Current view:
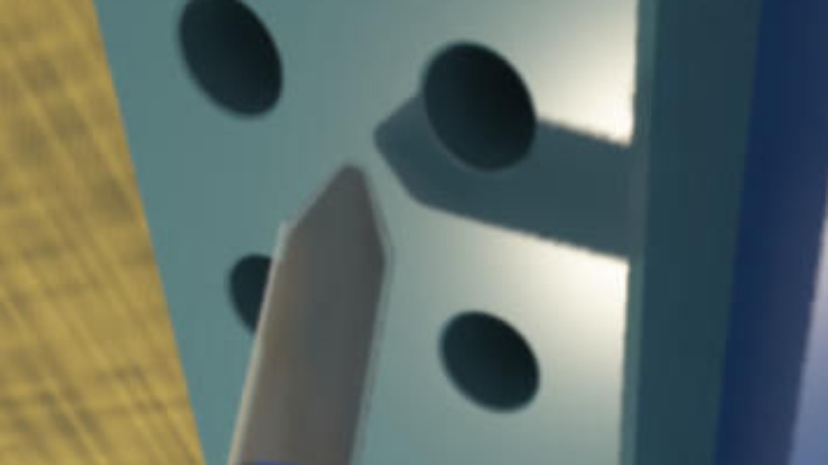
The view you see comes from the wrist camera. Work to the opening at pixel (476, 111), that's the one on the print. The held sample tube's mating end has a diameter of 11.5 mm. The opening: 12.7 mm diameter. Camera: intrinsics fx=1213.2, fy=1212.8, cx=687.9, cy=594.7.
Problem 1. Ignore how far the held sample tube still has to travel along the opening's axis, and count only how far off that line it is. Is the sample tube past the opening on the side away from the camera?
Yes
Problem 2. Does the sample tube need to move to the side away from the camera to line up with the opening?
No
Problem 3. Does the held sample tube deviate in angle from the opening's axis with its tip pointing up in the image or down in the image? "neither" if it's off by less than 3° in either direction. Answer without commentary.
Up
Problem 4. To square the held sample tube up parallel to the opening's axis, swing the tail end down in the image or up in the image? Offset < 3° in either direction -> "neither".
Up
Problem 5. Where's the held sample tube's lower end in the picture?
[353, 167]
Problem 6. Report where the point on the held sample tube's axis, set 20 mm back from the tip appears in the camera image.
[322, 325]
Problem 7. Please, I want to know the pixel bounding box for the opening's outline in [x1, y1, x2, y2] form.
[421, 45, 533, 173]
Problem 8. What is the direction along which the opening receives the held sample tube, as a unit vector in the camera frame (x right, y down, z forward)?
[0.35, -0.61, 0.71]
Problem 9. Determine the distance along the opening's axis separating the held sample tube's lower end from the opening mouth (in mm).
4
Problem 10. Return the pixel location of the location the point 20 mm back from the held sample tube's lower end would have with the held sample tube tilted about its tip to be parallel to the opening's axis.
[237, 244]
